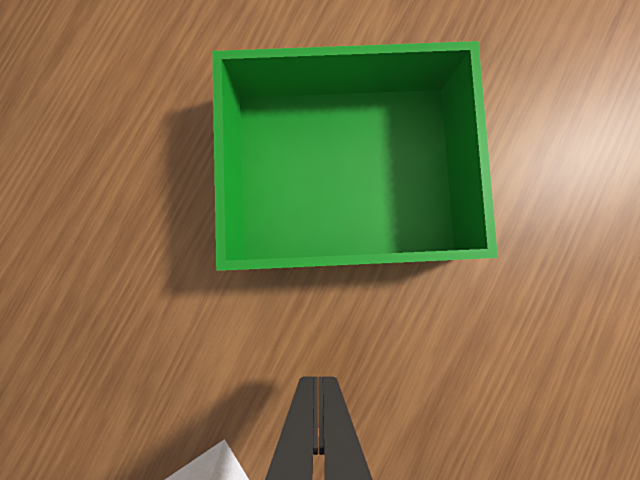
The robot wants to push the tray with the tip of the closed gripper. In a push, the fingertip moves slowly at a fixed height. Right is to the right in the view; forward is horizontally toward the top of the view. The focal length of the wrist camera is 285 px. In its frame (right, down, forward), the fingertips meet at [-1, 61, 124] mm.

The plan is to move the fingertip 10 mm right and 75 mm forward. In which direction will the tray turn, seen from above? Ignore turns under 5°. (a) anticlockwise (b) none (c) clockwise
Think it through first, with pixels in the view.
The push goes from [318, 379] to [341, 208].
In the view, it goes mostly up.
The center of mass is at [346, 168]. Projected to the push's height, it's at [349, 158].
The push's line passes through the center of mass.
Pushing up, through the center of mass, slides it with almost no turn.
Answer: b

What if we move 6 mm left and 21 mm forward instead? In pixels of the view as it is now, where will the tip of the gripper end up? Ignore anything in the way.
[305, 330]

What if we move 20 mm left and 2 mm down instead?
[273, 378]
